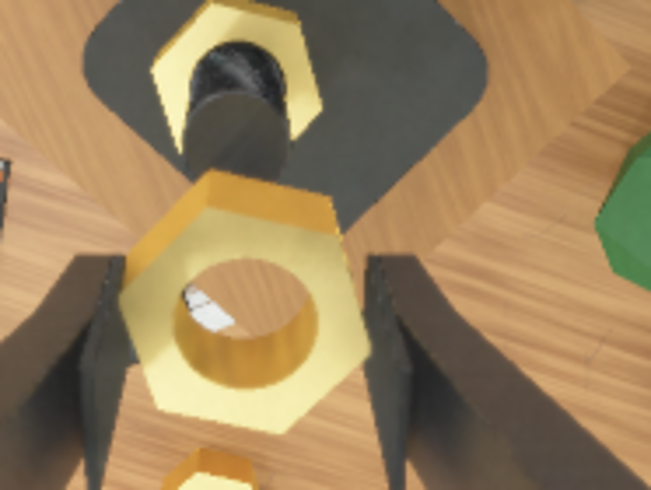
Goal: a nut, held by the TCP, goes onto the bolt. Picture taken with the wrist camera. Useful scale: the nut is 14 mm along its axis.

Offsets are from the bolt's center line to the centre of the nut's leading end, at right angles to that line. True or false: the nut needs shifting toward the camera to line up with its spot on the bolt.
True
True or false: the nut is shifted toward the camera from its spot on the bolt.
False
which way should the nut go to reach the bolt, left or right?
left
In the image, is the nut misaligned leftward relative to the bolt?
No
